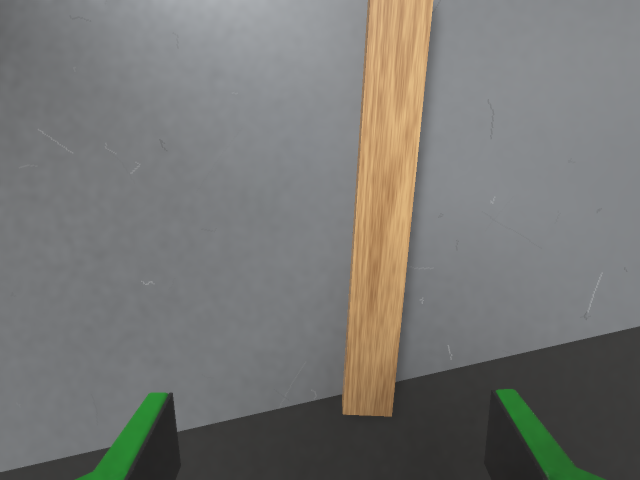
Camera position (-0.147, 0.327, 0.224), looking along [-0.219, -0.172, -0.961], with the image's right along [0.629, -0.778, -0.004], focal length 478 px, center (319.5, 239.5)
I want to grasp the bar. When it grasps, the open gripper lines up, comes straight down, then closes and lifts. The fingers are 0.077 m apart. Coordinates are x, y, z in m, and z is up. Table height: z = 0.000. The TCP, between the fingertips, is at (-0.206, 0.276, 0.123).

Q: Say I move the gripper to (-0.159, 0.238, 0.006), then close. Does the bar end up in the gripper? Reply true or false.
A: false
